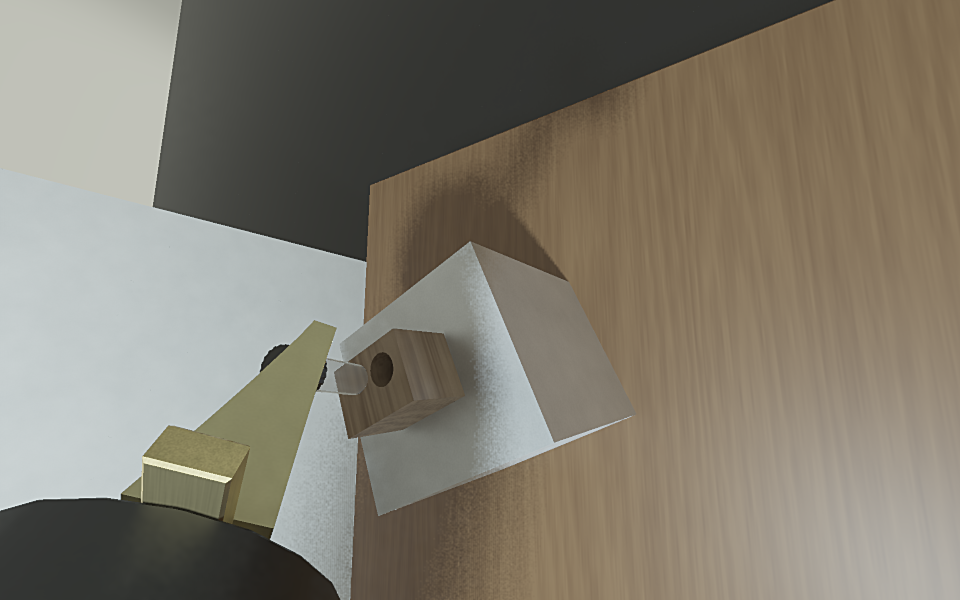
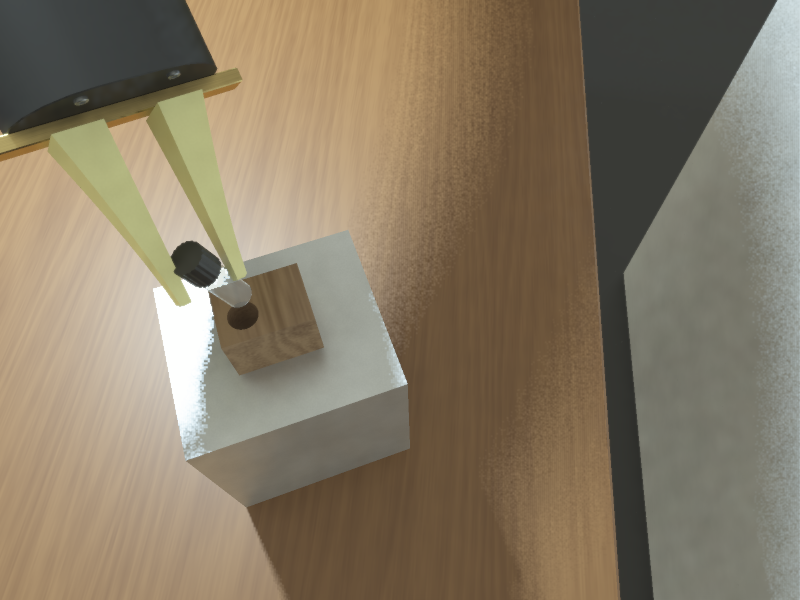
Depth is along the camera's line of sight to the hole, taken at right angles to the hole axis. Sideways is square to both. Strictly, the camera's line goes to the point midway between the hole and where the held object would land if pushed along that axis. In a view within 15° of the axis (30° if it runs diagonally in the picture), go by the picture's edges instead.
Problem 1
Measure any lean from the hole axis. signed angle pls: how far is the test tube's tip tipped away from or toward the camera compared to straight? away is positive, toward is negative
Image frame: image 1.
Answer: +16.8°

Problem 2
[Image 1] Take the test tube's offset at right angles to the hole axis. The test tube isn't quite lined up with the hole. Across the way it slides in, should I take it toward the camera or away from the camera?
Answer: toward

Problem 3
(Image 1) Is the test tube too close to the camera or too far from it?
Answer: Too far

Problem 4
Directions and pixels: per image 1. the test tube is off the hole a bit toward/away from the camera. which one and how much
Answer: away, 1 mm

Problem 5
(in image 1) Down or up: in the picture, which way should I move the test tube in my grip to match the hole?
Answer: up

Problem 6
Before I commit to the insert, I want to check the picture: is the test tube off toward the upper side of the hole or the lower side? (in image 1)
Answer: It's off toward the lower side in the picture.

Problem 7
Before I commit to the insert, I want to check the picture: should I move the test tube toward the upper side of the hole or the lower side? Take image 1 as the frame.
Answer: Move it toward the upper side in the picture.

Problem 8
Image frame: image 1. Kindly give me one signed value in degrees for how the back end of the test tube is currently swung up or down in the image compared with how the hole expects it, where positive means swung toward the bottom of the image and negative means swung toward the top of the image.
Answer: -6.5°

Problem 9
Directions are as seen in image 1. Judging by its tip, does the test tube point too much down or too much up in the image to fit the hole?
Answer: down

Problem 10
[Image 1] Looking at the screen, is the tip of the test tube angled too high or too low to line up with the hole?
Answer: Too low
